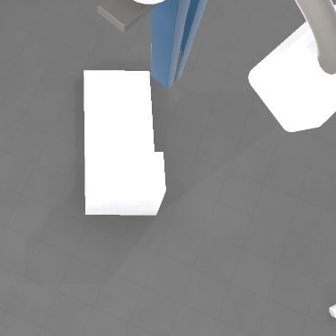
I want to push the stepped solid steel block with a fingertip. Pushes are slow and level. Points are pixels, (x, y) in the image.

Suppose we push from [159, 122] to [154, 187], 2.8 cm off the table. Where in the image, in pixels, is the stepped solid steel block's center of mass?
[120, 160]

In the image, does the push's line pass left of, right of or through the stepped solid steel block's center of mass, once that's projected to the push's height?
Right of it

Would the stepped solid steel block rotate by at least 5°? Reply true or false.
true
